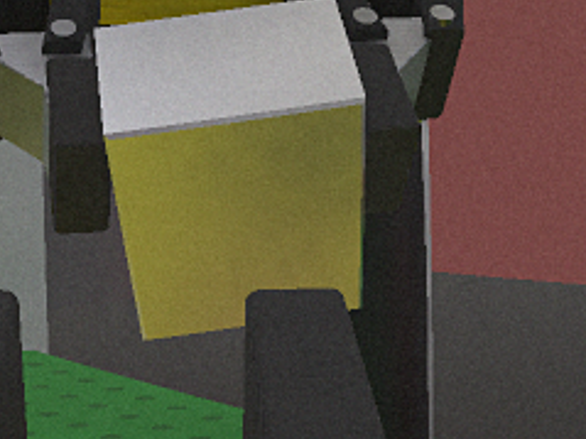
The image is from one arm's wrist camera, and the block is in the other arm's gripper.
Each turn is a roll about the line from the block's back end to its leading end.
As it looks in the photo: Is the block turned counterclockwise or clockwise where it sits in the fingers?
Counterclockwise
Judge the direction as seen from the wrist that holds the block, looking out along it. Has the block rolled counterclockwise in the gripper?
No
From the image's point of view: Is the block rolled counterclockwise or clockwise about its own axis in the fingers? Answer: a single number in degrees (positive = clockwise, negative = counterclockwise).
-9
